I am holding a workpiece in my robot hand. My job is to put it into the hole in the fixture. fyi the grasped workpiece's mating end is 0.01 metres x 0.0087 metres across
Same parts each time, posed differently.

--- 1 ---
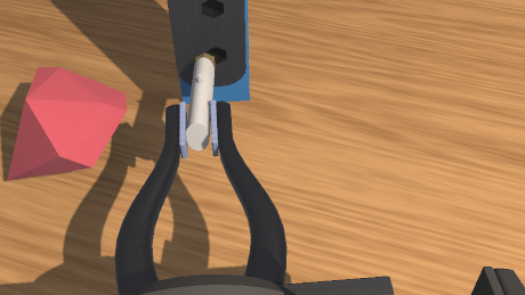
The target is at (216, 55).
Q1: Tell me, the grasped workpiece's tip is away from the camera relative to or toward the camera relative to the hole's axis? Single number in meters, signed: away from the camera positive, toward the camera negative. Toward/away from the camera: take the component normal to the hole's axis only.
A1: 0.0027
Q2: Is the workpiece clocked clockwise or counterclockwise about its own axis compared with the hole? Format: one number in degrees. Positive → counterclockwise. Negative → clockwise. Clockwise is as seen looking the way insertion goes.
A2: 0
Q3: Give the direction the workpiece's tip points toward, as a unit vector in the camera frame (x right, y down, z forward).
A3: [0.01, -0.60, 0.80]

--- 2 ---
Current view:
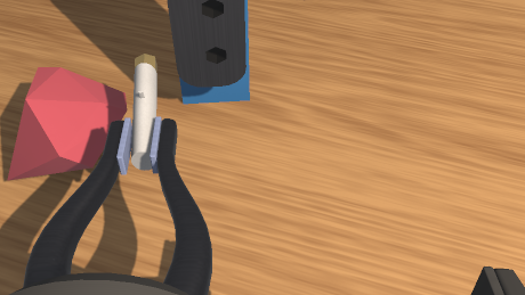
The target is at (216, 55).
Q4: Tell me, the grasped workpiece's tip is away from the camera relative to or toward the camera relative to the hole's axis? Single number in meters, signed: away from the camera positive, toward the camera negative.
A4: -0.0034
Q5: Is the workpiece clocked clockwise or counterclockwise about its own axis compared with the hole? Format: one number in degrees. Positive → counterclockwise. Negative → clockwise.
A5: 0
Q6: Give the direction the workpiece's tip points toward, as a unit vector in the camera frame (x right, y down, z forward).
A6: [-0.09, -0.78, 0.62]

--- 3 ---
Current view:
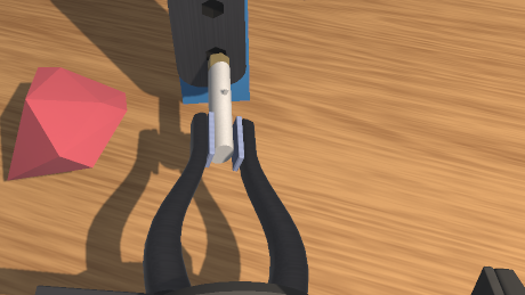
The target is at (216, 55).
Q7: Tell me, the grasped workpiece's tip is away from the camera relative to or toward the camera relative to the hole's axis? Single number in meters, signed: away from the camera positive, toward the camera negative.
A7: 0.0010
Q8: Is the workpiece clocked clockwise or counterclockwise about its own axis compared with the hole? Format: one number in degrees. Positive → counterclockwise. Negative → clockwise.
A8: -18
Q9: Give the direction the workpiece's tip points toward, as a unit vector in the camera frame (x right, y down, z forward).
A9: [-0.05, -0.77, 0.63]

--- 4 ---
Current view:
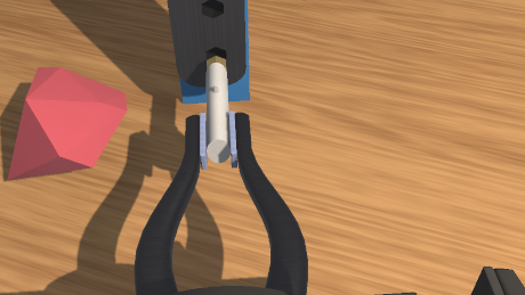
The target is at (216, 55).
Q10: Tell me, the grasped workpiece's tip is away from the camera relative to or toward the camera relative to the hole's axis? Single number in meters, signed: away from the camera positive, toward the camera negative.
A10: 0.0000
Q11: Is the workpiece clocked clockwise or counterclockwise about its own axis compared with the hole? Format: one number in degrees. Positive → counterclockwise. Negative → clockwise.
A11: 0
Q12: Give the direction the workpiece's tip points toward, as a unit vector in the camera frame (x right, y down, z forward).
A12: [-0.05, -0.68, 0.73]

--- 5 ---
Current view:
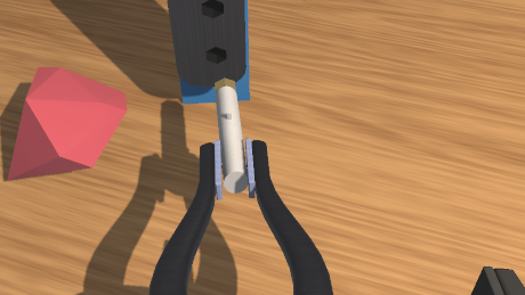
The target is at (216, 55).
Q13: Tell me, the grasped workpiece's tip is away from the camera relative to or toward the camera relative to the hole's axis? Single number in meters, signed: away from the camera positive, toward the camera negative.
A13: 0.0013
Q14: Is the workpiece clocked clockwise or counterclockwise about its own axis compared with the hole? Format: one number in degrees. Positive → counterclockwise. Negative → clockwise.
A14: 0
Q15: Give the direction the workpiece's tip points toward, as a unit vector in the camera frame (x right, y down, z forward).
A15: [-0.11, -0.70, 0.70]

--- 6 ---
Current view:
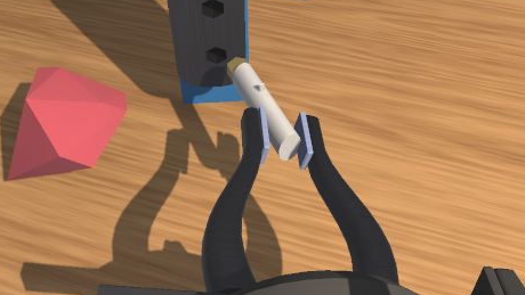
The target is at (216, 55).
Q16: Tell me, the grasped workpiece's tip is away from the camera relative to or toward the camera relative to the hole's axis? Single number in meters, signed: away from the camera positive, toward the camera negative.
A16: -0.0062
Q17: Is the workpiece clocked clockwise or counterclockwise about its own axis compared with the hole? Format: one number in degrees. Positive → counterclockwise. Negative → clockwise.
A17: -2
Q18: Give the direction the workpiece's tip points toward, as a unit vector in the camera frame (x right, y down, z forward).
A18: [-0.42, -0.62, 0.67]

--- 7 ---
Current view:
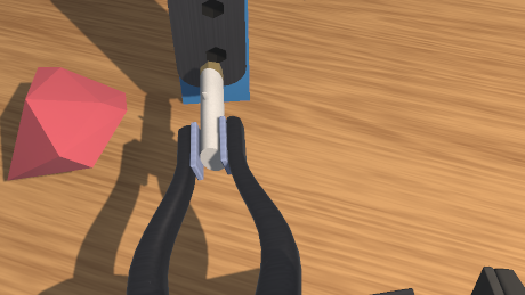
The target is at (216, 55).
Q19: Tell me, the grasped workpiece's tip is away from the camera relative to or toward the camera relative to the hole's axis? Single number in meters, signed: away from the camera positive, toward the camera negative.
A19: -0.0016
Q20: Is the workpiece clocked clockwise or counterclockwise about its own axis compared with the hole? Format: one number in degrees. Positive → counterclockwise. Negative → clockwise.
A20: 13
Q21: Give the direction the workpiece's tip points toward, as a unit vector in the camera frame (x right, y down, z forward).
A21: [-0.05, -0.68, 0.73]

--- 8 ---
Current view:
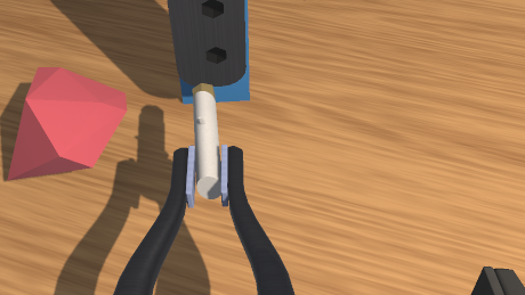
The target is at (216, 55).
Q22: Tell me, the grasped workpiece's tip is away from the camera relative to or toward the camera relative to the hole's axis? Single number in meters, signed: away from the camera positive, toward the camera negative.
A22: 0.0004
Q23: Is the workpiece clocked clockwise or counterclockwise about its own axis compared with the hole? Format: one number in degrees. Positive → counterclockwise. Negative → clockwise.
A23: 8
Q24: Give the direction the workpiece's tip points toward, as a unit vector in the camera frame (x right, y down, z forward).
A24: [-0.10, -0.68, 0.72]
